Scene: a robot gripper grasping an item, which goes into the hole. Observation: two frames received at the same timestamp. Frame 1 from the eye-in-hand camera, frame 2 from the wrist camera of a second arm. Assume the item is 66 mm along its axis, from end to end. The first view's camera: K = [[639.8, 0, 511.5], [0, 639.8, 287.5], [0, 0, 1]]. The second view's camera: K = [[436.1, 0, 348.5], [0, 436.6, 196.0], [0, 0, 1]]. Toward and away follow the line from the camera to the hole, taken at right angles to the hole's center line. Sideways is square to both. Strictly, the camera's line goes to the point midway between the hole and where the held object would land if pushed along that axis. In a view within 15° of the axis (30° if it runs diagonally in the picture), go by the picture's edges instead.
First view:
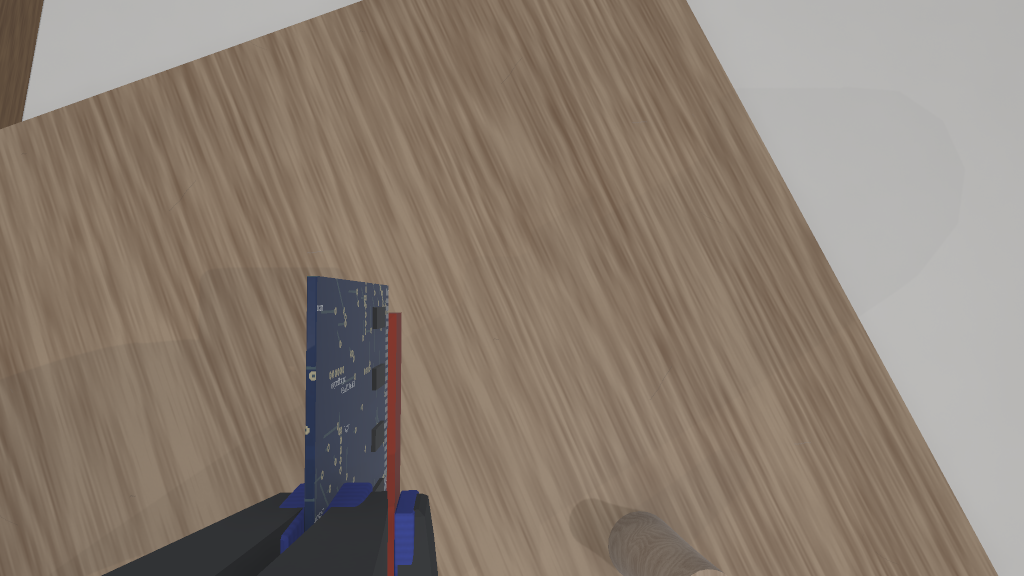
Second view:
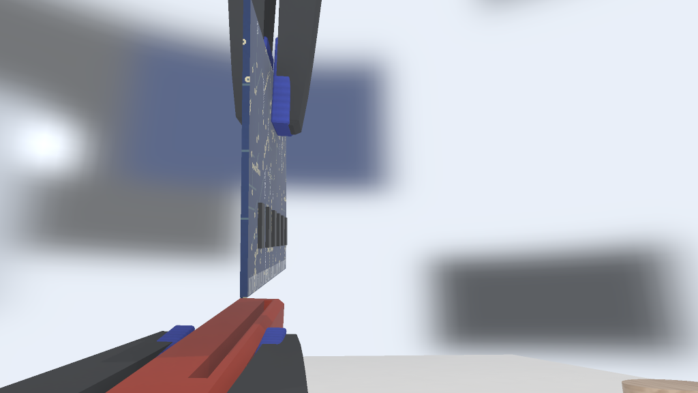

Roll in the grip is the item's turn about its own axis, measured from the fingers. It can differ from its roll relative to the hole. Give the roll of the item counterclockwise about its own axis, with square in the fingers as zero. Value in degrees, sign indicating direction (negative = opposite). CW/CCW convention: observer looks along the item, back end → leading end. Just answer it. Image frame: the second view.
0

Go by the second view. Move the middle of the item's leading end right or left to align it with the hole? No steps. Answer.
left

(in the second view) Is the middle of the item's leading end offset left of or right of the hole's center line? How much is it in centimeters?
right, 0.6 cm

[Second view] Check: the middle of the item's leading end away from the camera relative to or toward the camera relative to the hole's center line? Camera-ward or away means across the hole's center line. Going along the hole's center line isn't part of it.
away

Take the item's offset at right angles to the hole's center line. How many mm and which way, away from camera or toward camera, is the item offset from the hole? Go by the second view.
14 mm away from the camera.

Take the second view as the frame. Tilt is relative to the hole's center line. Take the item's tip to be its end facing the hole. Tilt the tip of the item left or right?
Left

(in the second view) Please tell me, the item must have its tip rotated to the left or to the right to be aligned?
To the left.

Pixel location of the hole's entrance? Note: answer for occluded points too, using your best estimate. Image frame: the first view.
[373, 508]

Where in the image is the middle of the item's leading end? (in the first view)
[383, 465]

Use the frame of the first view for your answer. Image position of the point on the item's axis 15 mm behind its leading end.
[372, 481]

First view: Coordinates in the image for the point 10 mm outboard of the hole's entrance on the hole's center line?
[367, 521]

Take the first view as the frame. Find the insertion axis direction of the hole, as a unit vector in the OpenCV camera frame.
[-0.07, 0.02, 1.00]

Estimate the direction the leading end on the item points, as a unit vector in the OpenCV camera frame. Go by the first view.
[-0.02, 0.02, 1.00]

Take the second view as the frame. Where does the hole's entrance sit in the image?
[246, 323]

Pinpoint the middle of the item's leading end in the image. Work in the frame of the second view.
[270, 278]

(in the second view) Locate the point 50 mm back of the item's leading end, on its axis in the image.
[271, 123]

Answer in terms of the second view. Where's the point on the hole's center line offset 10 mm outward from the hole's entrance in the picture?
[249, 287]

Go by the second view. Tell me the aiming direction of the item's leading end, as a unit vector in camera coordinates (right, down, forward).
[0.01, 1.00, -0.10]

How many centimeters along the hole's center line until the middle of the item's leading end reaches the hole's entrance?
1.1 cm

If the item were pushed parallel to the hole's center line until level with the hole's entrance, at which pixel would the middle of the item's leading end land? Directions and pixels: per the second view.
[268, 315]

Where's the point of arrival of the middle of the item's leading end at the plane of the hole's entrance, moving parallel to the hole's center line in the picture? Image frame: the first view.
[389, 454]
